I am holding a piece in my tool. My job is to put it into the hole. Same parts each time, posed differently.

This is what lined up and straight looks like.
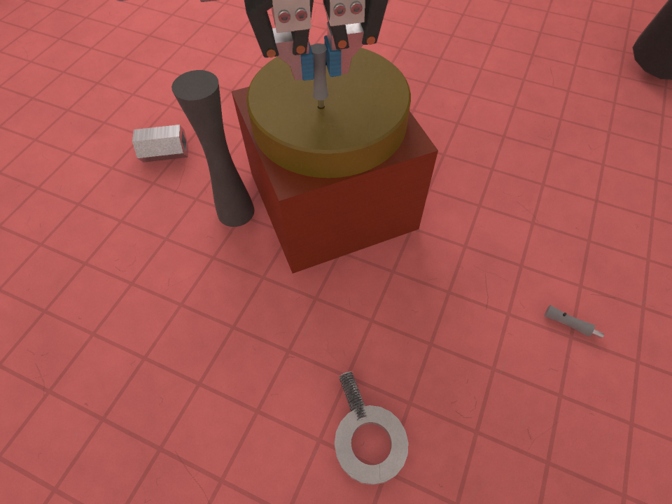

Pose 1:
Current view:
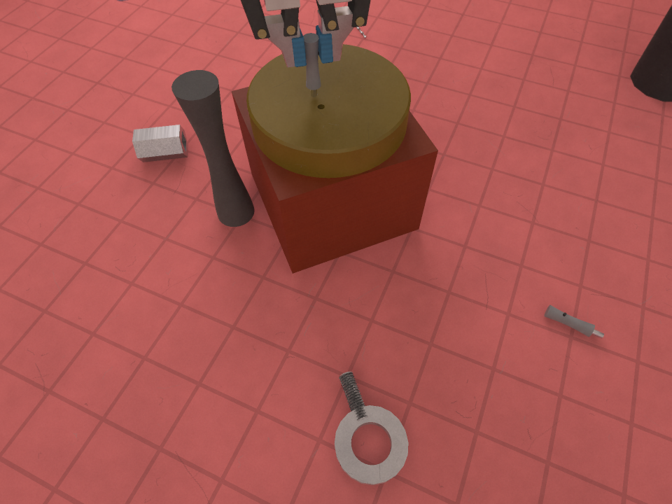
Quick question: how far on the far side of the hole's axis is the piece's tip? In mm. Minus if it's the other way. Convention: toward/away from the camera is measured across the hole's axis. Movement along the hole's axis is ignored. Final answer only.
+9
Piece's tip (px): [314, 95]
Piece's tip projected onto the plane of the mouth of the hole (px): [314, 97]
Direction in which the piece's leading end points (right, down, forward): [0.01, 0.53, 0.85]

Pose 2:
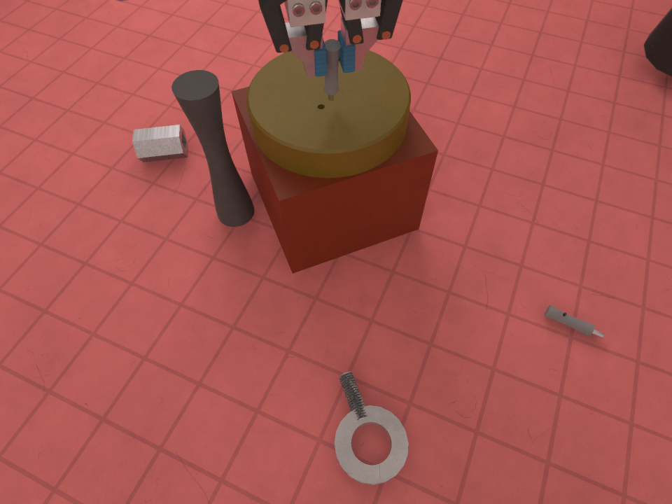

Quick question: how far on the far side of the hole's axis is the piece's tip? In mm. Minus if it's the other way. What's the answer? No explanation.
0
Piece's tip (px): [331, 98]
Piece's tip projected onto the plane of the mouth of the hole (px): [331, 106]
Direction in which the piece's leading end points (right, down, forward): [-0.03, 0.43, 0.90]

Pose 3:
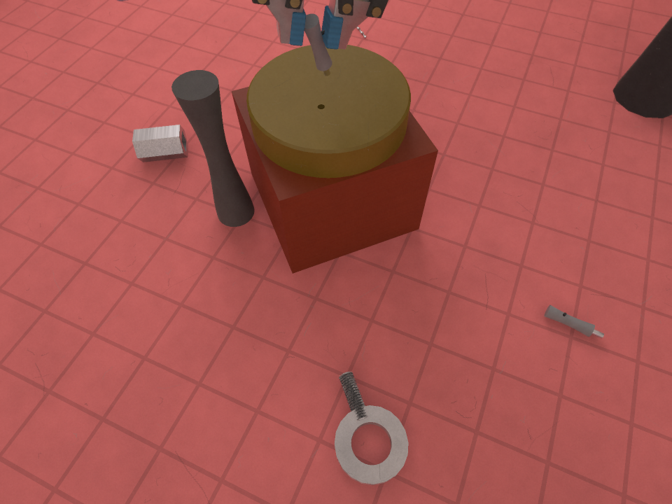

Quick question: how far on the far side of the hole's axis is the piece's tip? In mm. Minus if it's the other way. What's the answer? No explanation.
+1
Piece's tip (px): [327, 73]
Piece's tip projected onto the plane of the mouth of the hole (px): [328, 105]
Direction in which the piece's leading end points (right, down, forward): [0.20, 0.31, 0.93]

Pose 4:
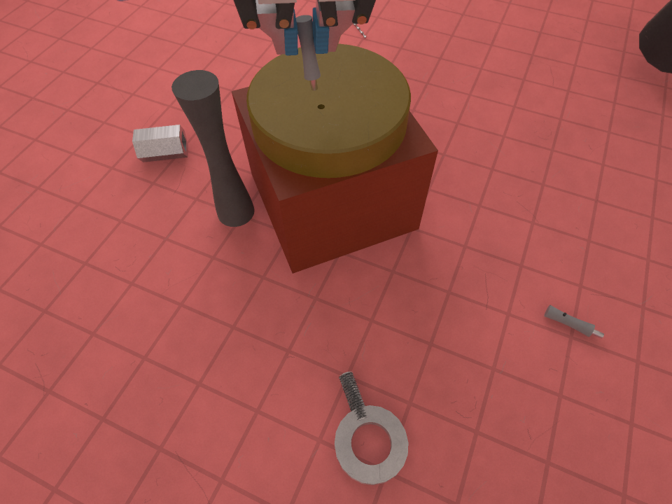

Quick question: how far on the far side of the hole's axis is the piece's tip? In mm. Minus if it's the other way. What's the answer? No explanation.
-8
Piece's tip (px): [314, 89]
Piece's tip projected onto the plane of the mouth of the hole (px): [316, 116]
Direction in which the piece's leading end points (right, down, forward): [0.11, 0.67, 0.74]

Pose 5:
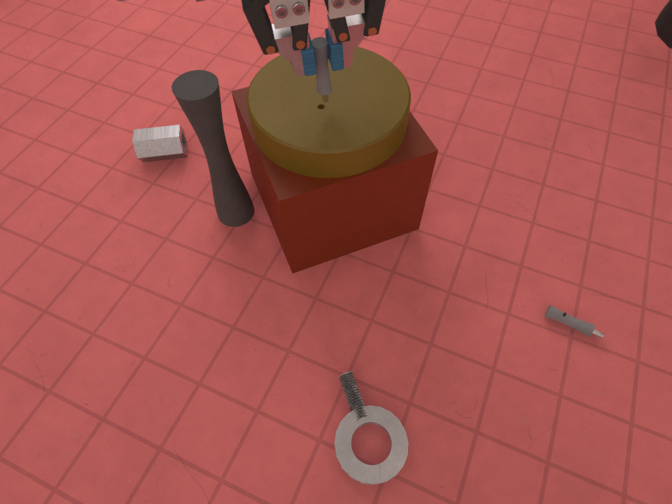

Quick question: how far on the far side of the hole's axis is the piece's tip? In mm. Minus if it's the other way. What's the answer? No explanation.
-2
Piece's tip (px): [325, 100]
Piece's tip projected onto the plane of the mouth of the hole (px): [325, 108]
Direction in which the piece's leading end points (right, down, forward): [0.06, 0.51, 0.86]

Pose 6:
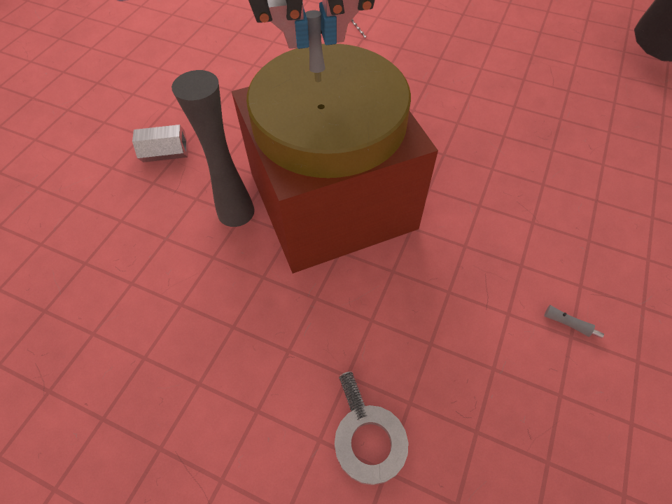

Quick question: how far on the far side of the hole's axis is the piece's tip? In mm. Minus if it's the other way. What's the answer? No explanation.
+6
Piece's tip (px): [318, 80]
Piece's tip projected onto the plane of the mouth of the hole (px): [319, 100]
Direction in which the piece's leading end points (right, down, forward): [0.05, 0.62, 0.78]

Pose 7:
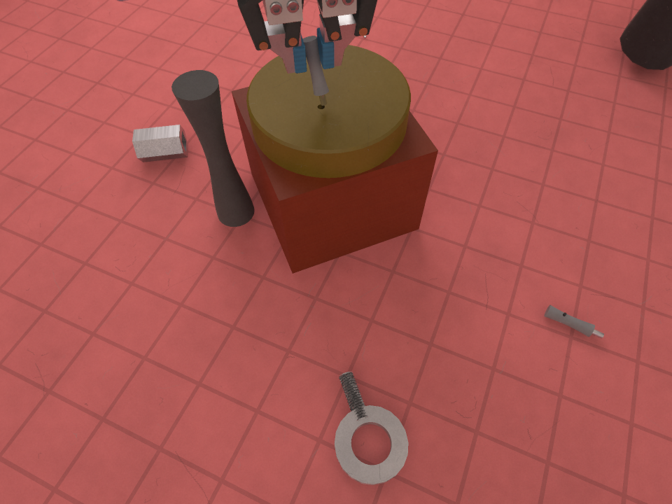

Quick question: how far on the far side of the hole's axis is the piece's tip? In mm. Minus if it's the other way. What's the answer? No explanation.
-2
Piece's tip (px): [324, 104]
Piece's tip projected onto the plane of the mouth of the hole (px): [324, 108]
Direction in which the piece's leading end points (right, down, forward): [0.20, 0.72, 0.67]
